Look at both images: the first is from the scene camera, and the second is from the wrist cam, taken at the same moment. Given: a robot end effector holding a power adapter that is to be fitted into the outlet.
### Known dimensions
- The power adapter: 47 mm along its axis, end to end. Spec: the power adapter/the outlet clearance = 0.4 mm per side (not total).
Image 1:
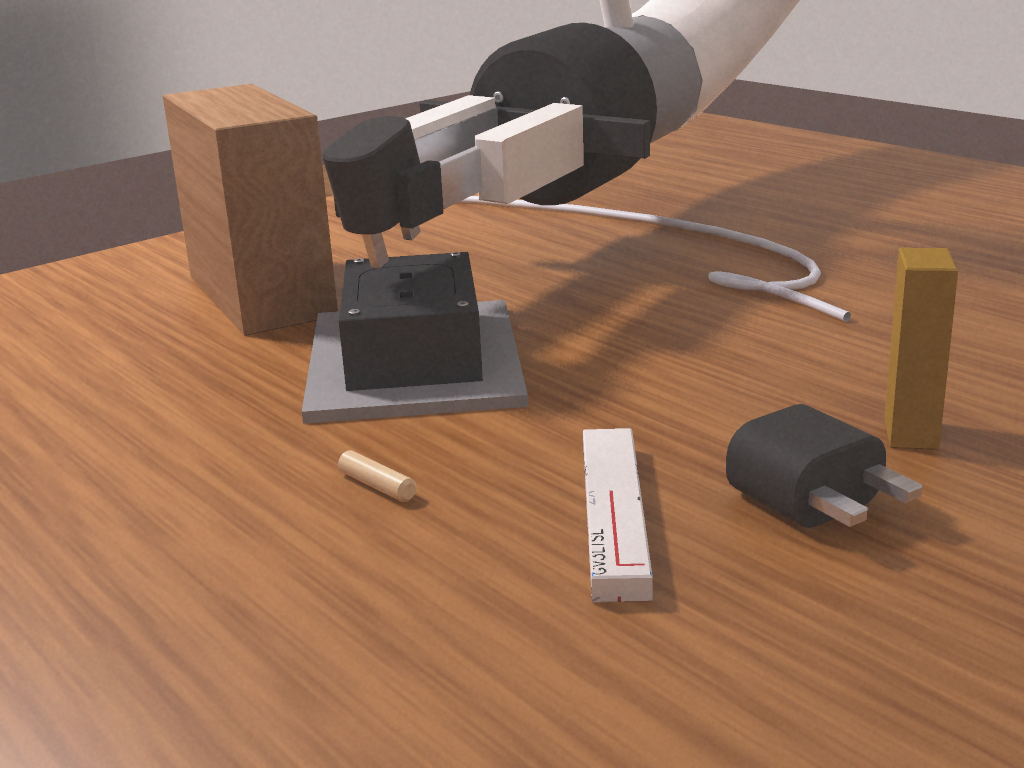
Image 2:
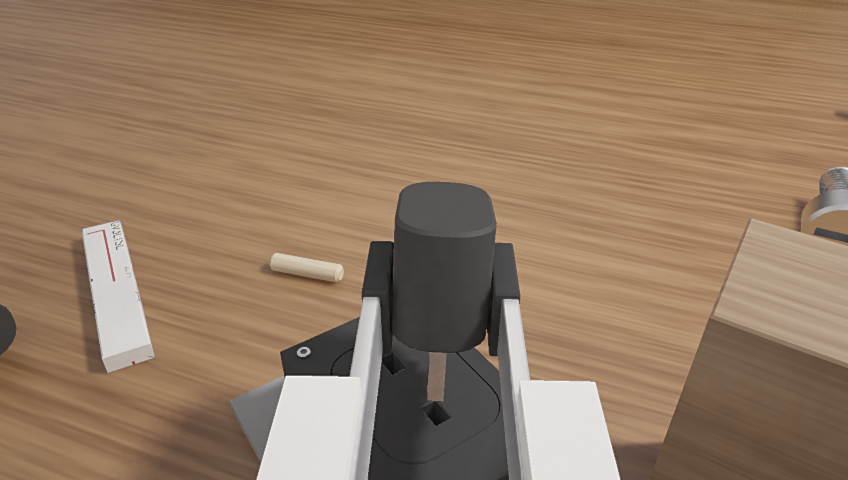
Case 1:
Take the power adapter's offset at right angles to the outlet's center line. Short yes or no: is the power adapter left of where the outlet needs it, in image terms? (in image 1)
Yes
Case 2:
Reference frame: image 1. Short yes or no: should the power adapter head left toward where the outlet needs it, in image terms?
No
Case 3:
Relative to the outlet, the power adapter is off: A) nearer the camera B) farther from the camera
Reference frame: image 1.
B
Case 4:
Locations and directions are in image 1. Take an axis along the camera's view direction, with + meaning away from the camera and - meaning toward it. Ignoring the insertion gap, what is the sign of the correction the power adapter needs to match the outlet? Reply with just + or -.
-
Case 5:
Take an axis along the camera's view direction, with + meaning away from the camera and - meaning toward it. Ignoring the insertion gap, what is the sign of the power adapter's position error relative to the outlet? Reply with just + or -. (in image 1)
+
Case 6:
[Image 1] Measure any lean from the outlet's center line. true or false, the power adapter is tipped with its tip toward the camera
false
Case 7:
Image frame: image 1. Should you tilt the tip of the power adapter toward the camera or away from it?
toward
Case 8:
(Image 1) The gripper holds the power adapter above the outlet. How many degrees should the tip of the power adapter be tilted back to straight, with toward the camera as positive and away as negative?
+9°
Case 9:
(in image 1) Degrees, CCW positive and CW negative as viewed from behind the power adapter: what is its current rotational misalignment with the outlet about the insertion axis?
-36°
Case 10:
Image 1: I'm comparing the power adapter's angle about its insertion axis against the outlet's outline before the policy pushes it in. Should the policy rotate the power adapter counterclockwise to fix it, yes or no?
Yes.
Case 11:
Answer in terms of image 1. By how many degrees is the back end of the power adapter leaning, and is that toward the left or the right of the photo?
9°, toward the left.
